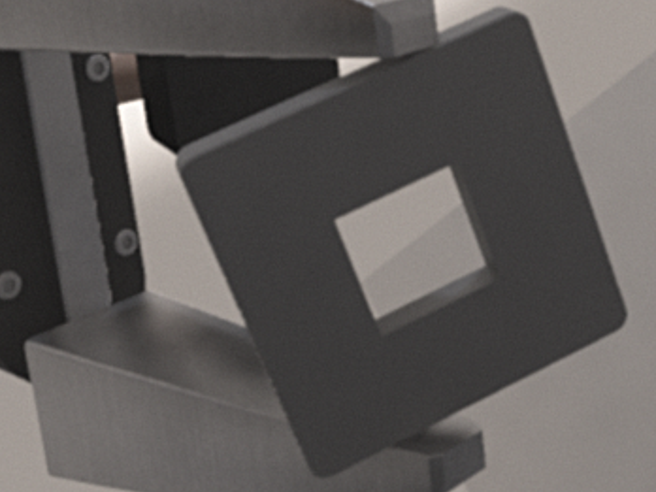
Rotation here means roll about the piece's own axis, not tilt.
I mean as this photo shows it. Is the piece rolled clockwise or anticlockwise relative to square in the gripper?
anticlockwise

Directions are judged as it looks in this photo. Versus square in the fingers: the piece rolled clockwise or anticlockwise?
anticlockwise

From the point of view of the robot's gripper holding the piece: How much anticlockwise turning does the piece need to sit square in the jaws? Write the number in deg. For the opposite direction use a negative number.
15
